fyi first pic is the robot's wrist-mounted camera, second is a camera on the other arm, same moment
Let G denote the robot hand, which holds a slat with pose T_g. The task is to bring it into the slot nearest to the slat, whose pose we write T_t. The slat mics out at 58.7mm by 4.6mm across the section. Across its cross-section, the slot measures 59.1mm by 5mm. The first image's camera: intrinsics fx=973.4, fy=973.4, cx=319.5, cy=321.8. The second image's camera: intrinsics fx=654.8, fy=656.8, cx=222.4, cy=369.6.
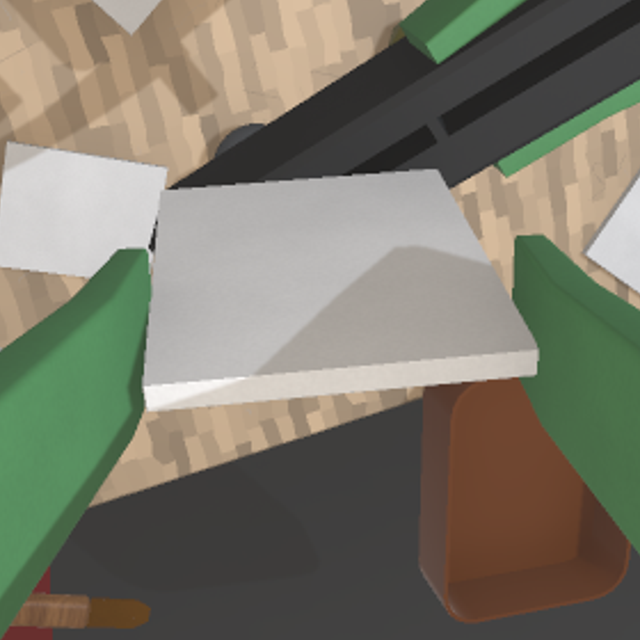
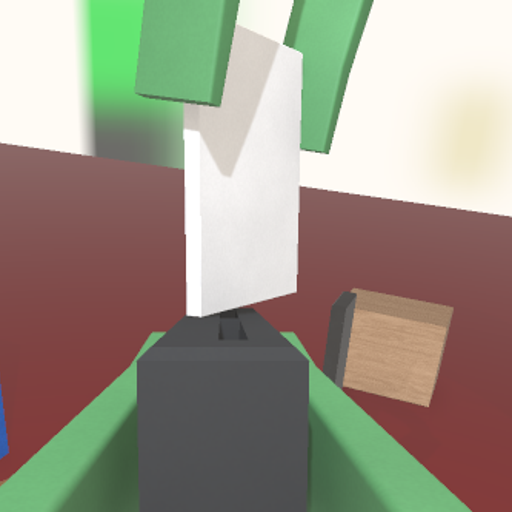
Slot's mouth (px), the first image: (314, 204)
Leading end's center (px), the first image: (300, 189)
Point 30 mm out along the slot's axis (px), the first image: (315, 274)
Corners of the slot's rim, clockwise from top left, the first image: (199, 261), (426, 123), (438, 142), (212, 277)
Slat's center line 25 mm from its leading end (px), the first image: (312, 239)
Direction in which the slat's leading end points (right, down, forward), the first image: [-0.11, -0.50, 0.86]
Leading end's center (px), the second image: (248, 302)
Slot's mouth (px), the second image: (228, 313)
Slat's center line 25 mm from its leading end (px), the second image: (248, 217)
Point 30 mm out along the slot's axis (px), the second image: (228, 211)
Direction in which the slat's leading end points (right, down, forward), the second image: [0.00, 0.97, 0.25]
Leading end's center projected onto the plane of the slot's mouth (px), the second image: (248, 313)
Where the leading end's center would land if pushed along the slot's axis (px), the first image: (300, 182)
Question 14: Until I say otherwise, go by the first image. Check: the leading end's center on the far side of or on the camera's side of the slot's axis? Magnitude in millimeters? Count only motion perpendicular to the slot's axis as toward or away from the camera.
5 mm to the camera's side
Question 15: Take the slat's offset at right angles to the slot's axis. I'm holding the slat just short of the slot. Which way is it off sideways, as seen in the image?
Left.
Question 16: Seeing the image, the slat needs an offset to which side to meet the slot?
The right
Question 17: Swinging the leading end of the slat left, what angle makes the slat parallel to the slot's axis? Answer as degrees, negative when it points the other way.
-5
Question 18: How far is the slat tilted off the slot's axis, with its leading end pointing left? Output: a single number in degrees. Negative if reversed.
5
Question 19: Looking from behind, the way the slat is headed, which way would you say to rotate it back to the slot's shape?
Counterclockwise.
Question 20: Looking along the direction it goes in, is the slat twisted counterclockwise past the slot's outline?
No.
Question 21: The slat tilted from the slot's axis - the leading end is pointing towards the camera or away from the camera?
Away
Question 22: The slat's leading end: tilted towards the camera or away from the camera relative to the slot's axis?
Away
